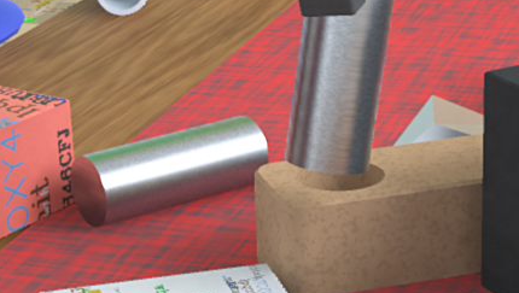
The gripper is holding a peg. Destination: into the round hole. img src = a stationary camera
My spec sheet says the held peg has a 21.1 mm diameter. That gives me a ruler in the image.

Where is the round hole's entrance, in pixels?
[340, 175]

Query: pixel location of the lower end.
[326, 162]

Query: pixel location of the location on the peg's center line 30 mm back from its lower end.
[343, 44]

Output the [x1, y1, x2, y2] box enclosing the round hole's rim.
[296, 160, 384, 191]

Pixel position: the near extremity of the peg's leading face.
[327, 173]

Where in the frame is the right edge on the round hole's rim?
[384, 174]

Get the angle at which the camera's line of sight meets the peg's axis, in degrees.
76 deg

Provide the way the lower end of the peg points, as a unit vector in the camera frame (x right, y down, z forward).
[-0.12, 0.95, 0.30]

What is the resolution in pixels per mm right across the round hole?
3.8

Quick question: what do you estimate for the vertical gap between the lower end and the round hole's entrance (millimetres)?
13.4 mm

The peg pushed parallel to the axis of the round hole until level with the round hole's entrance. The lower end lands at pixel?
[327, 212]

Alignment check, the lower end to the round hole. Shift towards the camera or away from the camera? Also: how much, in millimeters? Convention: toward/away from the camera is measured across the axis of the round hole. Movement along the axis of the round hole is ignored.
Away, 27.0 mm

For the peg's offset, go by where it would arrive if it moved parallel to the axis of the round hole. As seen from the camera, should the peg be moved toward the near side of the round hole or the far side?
far

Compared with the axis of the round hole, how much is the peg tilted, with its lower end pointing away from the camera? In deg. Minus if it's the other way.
-6

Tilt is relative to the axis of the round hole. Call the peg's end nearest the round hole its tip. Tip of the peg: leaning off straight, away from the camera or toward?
Toward
